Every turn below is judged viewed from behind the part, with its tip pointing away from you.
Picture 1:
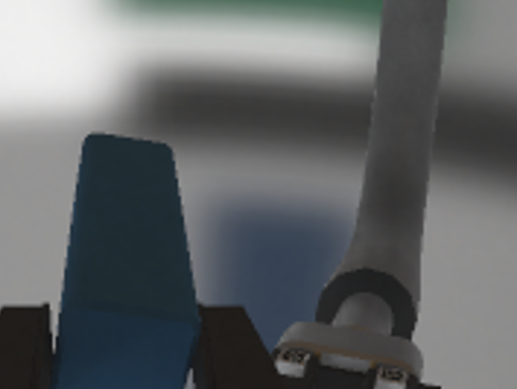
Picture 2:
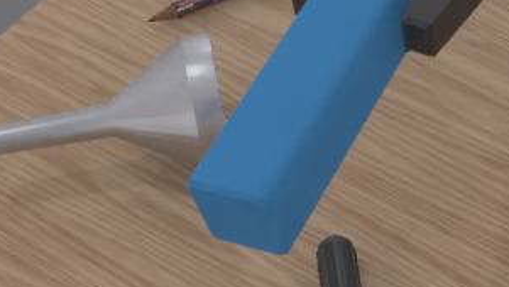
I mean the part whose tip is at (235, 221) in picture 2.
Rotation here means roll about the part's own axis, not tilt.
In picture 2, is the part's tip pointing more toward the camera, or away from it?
Toward
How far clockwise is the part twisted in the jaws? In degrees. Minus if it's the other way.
+9
